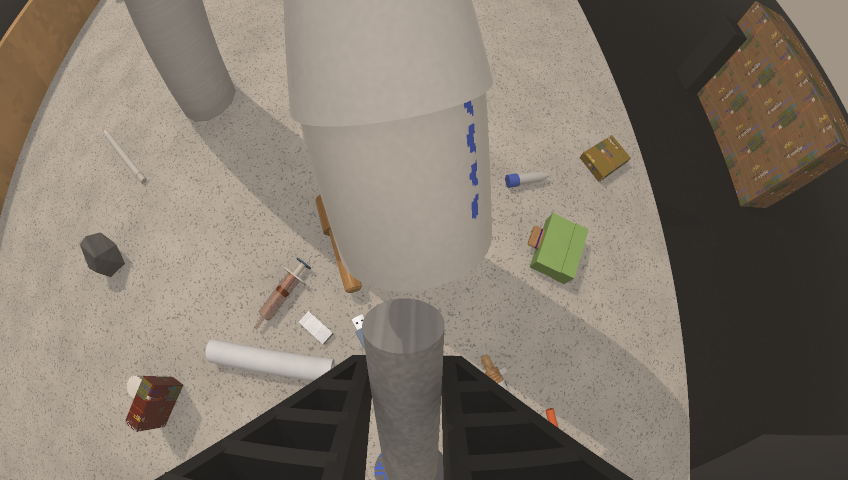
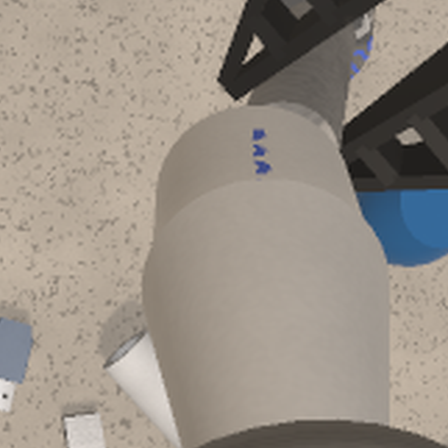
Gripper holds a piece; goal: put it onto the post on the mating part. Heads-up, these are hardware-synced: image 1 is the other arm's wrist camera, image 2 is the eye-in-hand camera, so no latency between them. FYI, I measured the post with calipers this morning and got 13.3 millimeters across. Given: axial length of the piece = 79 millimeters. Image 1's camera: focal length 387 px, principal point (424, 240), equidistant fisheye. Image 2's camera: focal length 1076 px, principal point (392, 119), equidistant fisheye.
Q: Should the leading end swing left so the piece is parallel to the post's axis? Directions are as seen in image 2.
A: no

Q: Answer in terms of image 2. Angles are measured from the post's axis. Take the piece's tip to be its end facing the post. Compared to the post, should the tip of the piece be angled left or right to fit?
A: Right.
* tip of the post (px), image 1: (403, 323)
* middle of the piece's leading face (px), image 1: (415, 238)
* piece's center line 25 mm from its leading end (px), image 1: (385, 58)
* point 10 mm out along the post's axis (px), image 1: (401, 272)
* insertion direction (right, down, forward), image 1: [0.00, 0.87, 0.49]
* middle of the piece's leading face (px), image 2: (253, 195)
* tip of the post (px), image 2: (285, 152)
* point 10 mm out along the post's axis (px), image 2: (276, 185)
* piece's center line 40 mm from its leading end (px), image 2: (282, 411)
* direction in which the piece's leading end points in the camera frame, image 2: [-0.17, -0.36, 0.92]
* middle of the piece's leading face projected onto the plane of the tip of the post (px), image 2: (269, 144)
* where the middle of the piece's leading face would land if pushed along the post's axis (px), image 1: (416, 320)

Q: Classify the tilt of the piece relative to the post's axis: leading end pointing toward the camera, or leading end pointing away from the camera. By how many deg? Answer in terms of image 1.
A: away, 7 degrees

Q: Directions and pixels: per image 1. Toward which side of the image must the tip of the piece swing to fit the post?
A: Left
